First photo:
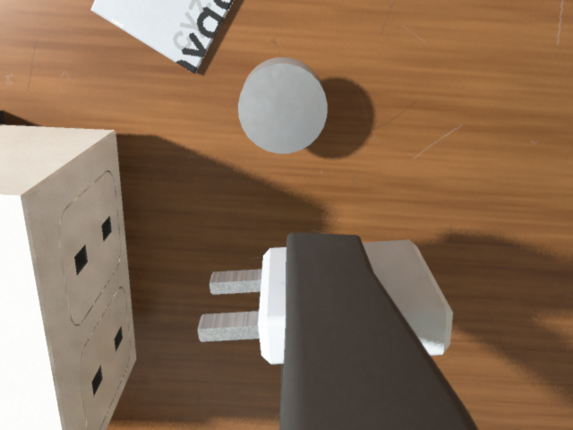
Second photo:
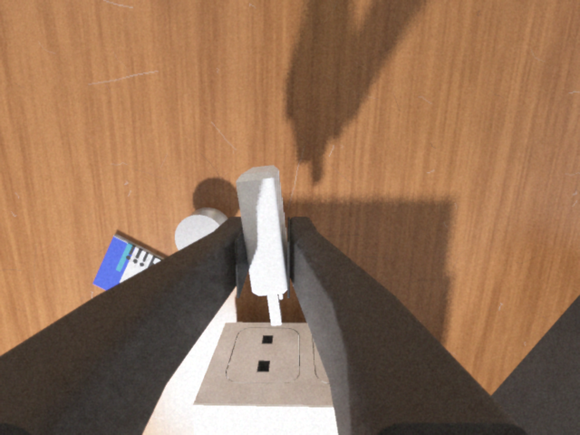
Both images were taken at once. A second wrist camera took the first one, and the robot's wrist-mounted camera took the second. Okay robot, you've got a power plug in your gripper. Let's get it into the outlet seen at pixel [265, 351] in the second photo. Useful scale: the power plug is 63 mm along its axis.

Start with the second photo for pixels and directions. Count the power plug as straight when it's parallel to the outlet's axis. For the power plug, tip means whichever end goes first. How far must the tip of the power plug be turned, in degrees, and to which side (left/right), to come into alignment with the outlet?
6 degrees, left

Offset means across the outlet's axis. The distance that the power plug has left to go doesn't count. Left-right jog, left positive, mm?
6 mm

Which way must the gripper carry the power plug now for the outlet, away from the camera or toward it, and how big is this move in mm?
Away from the camera, 20 mm.

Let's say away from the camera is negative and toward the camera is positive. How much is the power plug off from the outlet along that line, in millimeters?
+20 mm

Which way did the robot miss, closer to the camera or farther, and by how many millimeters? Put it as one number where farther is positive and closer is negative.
-20 mm
